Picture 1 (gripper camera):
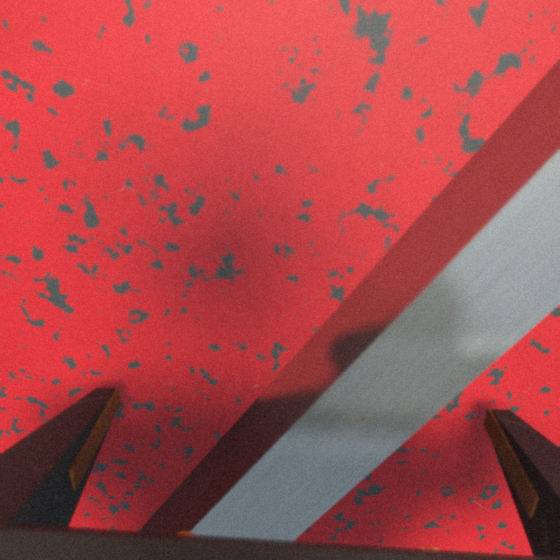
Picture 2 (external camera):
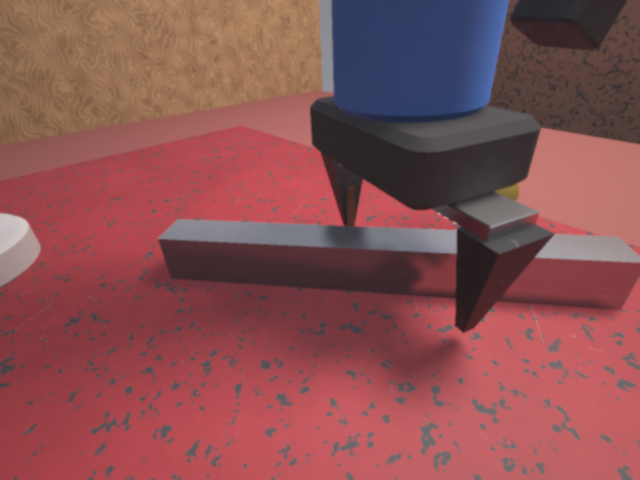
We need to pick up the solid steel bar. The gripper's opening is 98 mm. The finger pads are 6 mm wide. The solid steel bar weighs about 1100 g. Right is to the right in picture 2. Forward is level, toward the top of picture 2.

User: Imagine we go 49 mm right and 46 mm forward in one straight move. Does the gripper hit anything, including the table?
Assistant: Yes.
